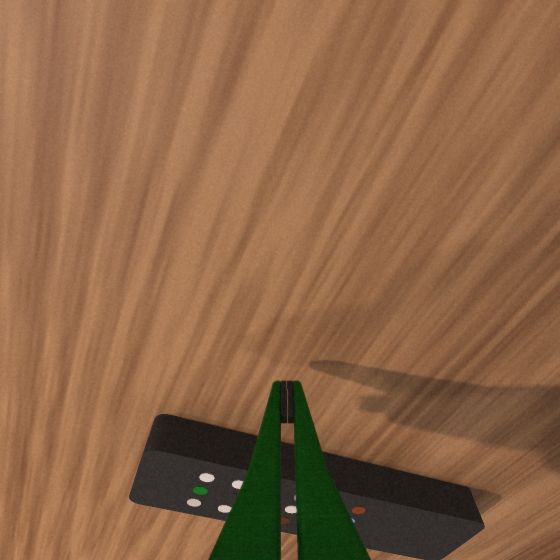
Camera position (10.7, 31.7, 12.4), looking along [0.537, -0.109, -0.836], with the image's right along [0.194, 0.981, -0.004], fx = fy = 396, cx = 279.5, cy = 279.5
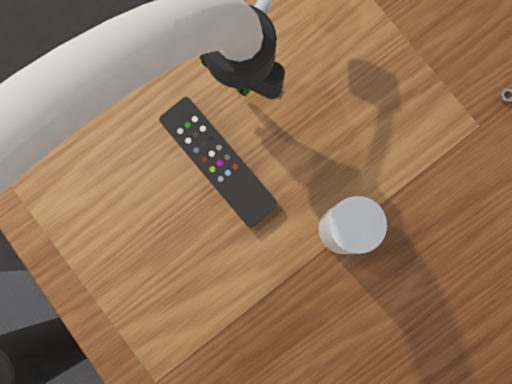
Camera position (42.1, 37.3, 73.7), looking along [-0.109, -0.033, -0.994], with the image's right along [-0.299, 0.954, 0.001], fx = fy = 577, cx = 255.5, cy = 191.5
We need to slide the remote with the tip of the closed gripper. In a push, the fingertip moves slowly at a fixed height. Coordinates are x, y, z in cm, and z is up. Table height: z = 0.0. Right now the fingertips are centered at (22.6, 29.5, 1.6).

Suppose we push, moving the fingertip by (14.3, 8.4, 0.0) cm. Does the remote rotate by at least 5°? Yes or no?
Yes

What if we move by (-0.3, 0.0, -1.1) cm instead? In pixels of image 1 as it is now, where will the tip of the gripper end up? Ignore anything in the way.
(285, 359)

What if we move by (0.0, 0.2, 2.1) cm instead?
(294, 430)

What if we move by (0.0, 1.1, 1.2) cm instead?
(317, 405)

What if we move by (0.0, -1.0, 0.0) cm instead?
(263, 387)
